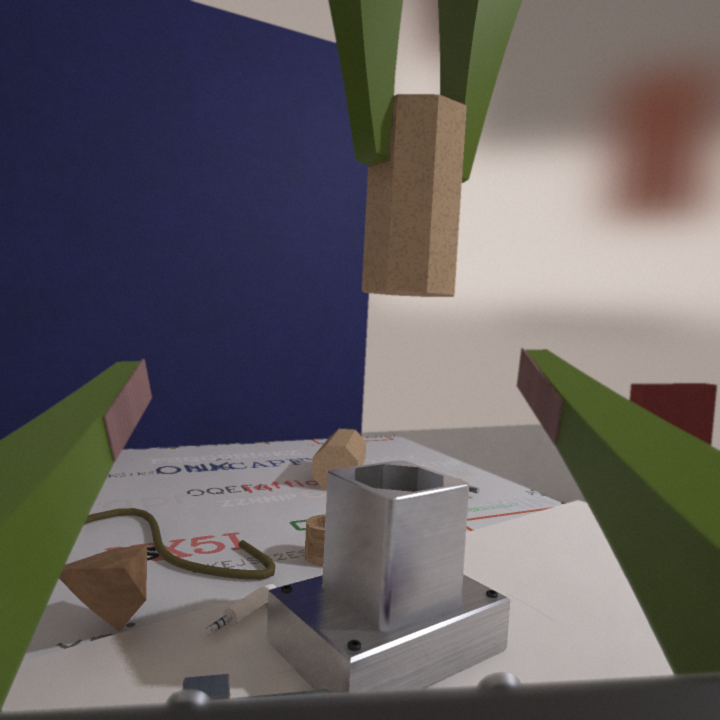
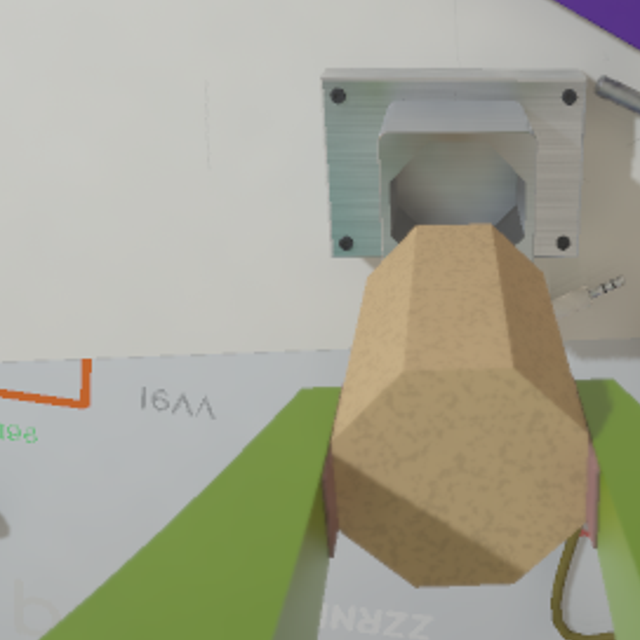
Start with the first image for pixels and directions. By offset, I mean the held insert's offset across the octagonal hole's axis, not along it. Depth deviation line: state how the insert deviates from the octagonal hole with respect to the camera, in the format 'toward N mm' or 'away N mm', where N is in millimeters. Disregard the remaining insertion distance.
away 1.7 mm
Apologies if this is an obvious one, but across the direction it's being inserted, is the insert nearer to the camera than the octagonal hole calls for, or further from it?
further
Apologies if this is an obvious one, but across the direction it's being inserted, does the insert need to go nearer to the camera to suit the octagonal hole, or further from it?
nearer
